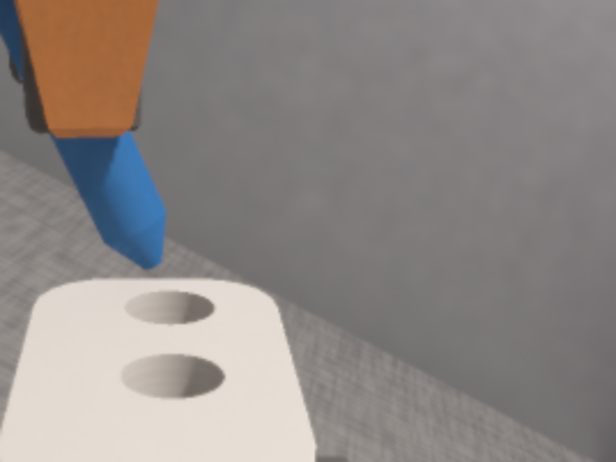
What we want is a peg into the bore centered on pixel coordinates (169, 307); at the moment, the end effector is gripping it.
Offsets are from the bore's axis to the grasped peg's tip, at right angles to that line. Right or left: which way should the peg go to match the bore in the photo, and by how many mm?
Right, 1.7 mm

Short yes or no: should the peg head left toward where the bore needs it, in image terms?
No

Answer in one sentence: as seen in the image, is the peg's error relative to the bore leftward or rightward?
Its error is leftward.

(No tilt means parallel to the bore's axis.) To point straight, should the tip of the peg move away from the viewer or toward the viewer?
away

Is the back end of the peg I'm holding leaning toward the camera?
No.

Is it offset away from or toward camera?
Away

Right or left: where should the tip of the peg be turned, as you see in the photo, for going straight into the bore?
left
